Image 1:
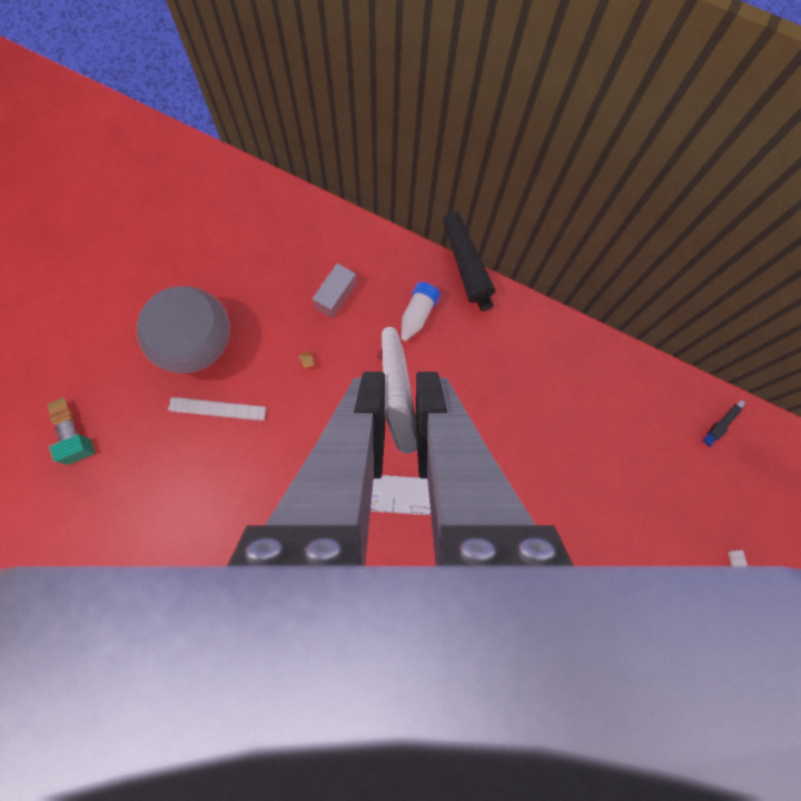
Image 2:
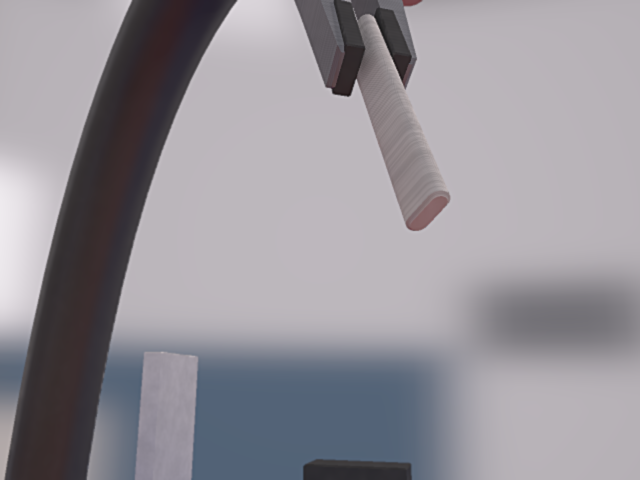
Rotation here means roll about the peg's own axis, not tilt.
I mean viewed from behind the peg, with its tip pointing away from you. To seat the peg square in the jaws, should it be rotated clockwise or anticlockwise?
Clockwise
